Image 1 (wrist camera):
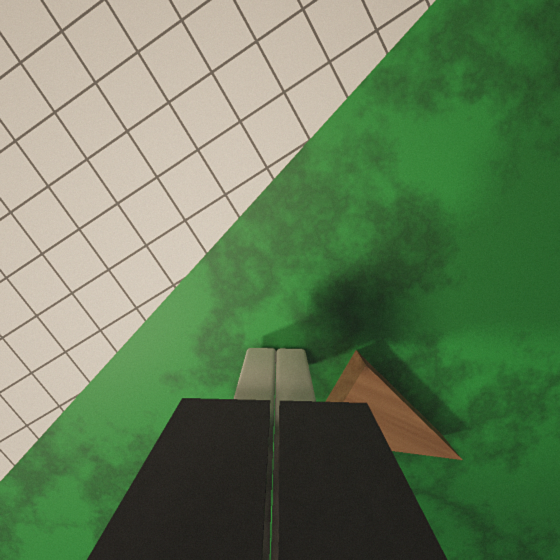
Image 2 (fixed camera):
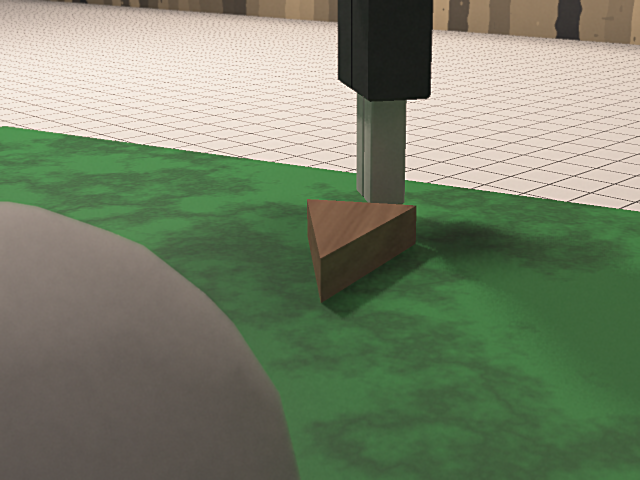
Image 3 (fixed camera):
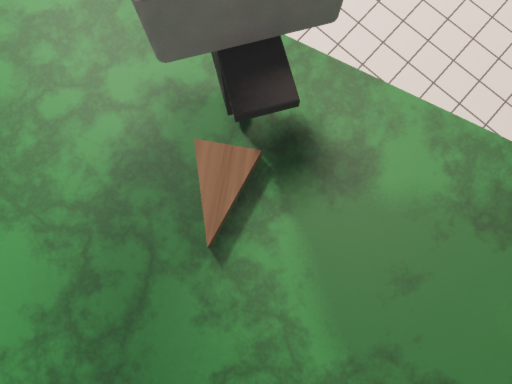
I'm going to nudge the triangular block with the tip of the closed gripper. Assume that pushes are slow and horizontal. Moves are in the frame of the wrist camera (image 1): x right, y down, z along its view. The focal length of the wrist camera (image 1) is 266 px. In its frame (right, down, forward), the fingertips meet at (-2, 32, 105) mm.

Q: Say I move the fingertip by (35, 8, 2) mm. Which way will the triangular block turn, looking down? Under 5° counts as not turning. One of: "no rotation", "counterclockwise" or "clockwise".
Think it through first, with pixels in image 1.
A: The push goes from (276, 361) to (364, 381).
In image 1, it goes mostly right.
The center of mass is at (377, 412).
The push's line passes above the center of mass.
Pushing right, above the center of mass, turns it clockwise.
Answer: clockwise
